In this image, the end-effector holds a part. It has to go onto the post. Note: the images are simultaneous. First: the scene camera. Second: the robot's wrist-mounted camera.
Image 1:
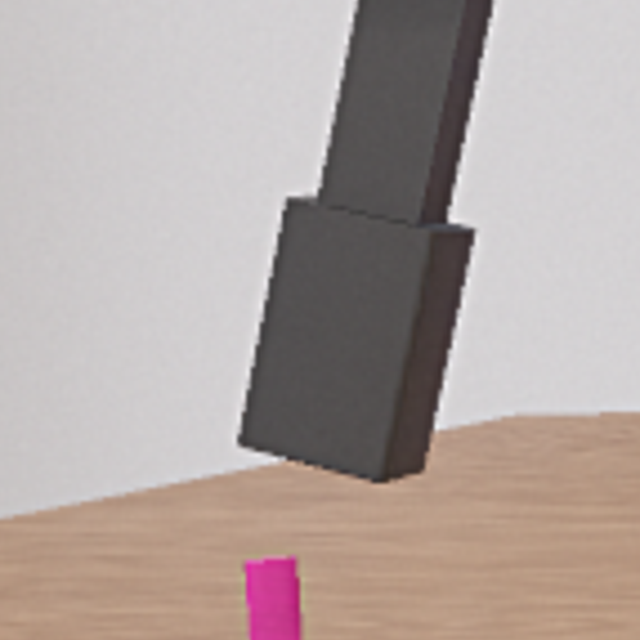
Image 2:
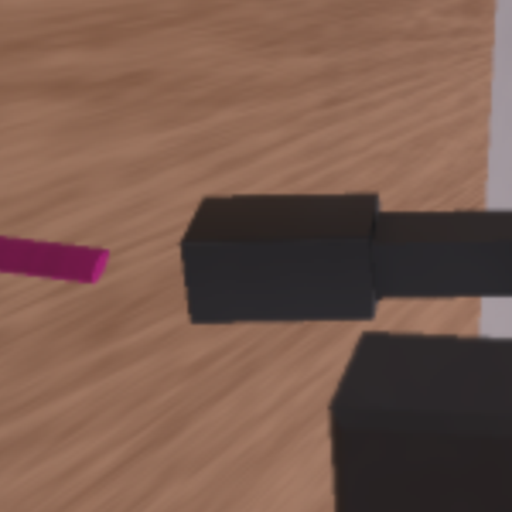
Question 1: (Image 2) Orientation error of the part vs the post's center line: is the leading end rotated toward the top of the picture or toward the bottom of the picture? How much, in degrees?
down, 8.5°
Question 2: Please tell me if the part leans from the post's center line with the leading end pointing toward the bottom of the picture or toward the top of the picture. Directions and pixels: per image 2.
down
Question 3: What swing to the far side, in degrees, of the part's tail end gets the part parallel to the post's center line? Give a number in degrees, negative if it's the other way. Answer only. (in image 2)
-13.5
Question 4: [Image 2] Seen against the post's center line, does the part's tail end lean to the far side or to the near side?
far side
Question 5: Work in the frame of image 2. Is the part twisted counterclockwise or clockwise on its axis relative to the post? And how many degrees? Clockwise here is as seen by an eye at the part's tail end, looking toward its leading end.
clockwise, 32.3°
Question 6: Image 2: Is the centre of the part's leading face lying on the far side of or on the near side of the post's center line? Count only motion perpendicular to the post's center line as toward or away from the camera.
far side
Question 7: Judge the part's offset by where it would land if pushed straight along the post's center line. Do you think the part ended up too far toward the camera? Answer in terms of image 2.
No
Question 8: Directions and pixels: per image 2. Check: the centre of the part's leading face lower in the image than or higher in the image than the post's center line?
higher
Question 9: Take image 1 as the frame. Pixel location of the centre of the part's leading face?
(330, 460)
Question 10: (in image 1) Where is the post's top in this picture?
(270, 558)
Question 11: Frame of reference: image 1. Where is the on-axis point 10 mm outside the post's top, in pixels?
(263, 452)
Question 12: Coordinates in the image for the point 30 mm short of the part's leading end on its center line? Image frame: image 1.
(398, 134)
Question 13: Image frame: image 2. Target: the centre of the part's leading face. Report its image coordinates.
(196, 258)
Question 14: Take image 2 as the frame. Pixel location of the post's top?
(100, 266)
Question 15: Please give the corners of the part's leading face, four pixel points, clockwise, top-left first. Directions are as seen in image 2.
(203, 193), (213, 274), (189, 327), (178, 241)
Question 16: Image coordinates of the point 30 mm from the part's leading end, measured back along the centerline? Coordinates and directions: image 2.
(431, 254)
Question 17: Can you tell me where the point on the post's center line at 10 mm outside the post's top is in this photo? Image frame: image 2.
(174, 275)
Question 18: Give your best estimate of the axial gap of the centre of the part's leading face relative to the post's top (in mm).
9.2 mm
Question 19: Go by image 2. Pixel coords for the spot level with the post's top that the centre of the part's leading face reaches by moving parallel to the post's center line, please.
(131, 250)
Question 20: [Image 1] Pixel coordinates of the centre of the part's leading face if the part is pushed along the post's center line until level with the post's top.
(336, 558)
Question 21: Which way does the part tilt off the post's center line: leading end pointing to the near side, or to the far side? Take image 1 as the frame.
far side
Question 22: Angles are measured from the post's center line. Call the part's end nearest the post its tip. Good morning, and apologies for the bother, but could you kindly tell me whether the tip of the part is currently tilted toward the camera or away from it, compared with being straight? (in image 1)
Away
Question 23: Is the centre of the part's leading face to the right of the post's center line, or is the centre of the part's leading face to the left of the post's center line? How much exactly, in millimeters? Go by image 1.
right, 6.1 mm
